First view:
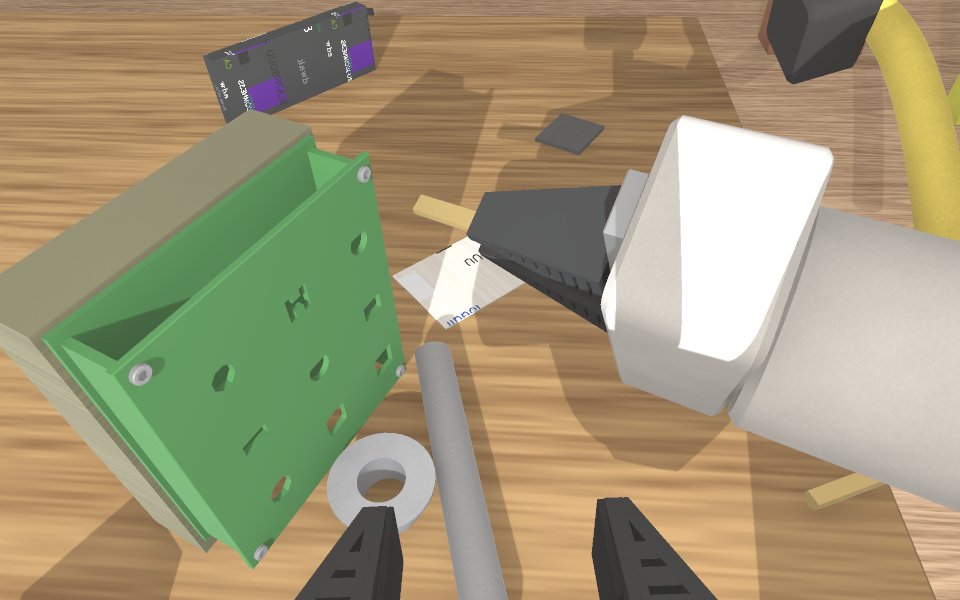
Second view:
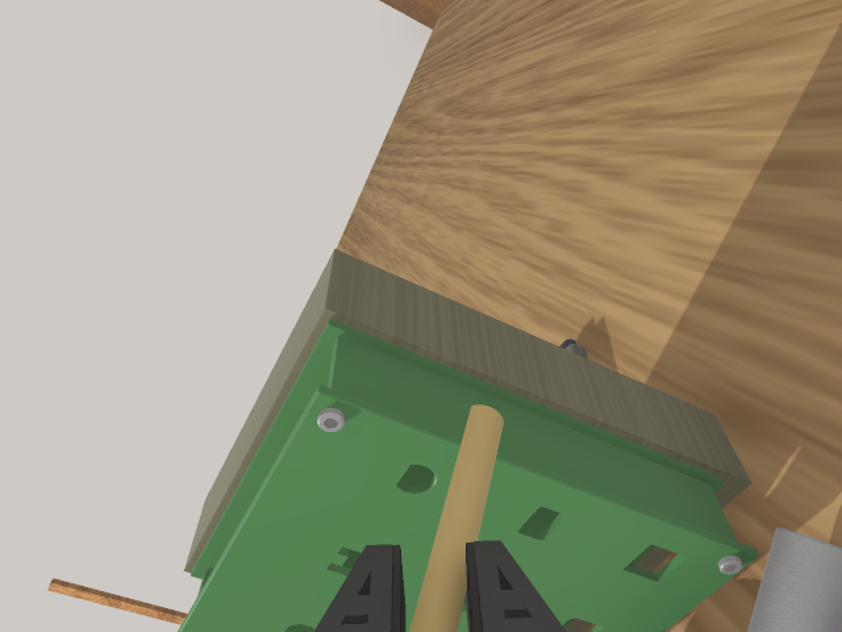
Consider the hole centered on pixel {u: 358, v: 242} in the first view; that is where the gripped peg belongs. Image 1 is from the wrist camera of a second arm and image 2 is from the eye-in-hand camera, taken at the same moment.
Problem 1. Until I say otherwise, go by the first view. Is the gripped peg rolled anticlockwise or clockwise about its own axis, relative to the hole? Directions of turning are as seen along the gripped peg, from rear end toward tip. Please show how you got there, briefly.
Across its tip, its midline runs from (415, 213) to (425, 195)
Matched to the hole, that would run from (412, 209) to (427, 199)
So it's rolled about 30° anticlockwise
Answer: Anticlockwise

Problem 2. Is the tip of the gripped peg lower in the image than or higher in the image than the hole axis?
Higher

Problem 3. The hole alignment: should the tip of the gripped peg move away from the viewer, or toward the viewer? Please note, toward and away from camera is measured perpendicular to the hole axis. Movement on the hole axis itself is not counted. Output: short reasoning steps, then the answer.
The first view: tip at (420, 204), hole at (358, 242)
The second view: tip at (483, 419), hole at (415, 479)
Let g be the gap along the axis, d the offset away from the first view's camera, and s the offset downward in the first view
s ≈ -21.5 mm
In the first view it looks 17.5 mm out along the axis: 0.85 g + 0.53 d + 0.03 s = 17.5
In the second view it looks 14.0 mm across the axis (right is positive): 0.96 d + 0.28 s = 14.0
Solving: g = 8.3 mm, d = 20.9 mm
Answer: Toward

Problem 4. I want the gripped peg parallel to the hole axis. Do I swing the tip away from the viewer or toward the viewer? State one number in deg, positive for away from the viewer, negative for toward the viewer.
-17

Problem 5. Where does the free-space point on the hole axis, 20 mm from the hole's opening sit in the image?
(403, 259)

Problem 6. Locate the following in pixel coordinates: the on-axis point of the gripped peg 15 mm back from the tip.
(446, 213)

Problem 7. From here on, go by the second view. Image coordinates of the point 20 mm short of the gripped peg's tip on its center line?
(462, 500)

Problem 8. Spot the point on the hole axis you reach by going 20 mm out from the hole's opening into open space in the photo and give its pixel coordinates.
(416, 551)

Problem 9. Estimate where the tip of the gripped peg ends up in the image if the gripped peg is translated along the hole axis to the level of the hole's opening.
(479, 392)

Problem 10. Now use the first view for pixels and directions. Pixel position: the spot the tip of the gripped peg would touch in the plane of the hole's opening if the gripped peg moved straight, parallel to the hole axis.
(402, 199)

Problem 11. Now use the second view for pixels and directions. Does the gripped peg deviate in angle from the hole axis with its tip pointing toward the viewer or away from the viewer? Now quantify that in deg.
5° toward

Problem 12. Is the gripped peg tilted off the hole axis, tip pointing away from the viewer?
No
